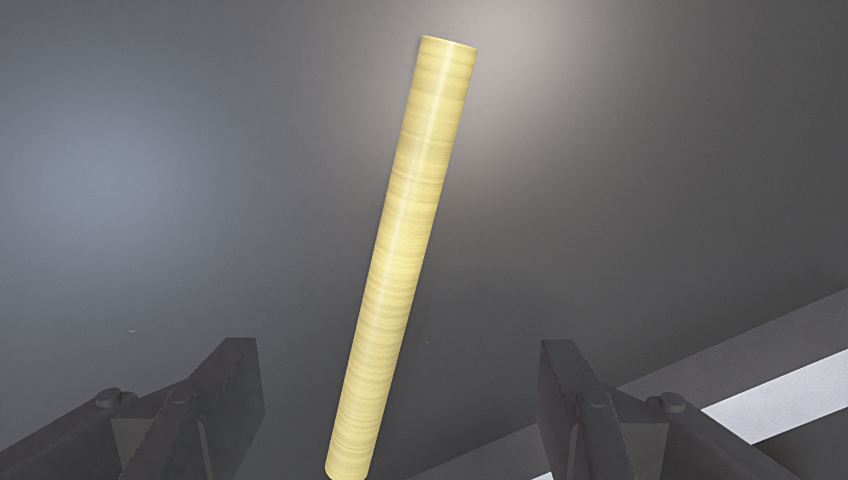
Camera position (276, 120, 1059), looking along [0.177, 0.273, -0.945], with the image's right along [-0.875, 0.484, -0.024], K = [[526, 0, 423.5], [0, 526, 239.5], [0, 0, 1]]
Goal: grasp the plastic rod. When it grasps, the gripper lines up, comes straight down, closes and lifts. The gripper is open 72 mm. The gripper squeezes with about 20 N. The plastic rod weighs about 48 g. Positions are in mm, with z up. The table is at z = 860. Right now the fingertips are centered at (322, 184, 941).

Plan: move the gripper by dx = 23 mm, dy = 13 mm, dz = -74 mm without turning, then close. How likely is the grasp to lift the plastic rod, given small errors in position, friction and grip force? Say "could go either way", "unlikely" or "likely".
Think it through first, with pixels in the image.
Open fingertips: (290, 322) and (467, 322)
Their height above the table: 8 mm
Way in: clear.
The fingers overlap it by 12 mm from their tips.
Width at the pads: 25 mm
Once gripped, the pads press on it head-on.
Weight: about 48 g
Center of mass: (391, 285), 18 mm horizontally from the middle of where it's gripped
The pads can hold that.
Answer: likely
